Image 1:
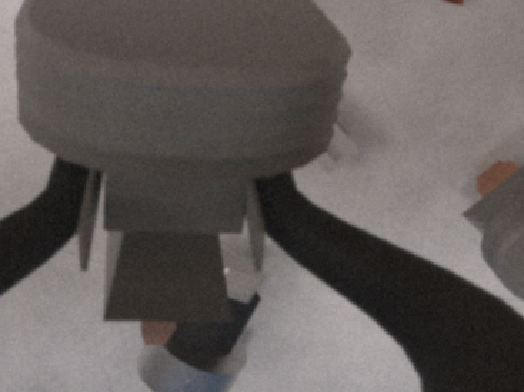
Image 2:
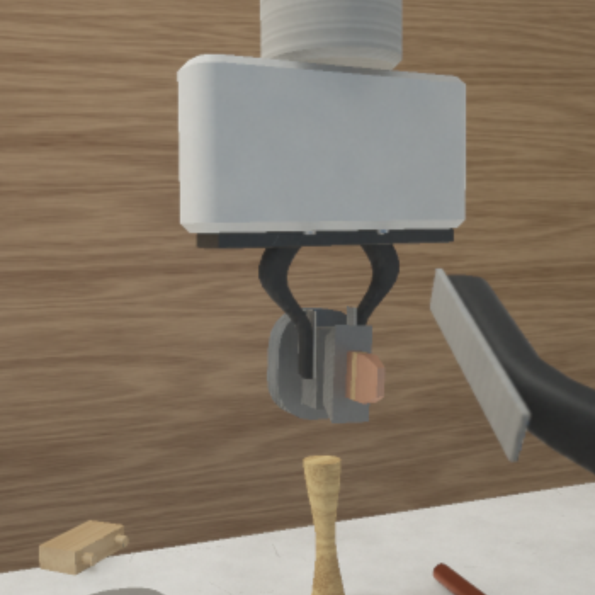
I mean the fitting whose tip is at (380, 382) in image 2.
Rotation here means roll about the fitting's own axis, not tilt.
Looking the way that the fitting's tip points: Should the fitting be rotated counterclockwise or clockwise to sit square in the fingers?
clockwise
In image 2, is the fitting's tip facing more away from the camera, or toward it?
toward
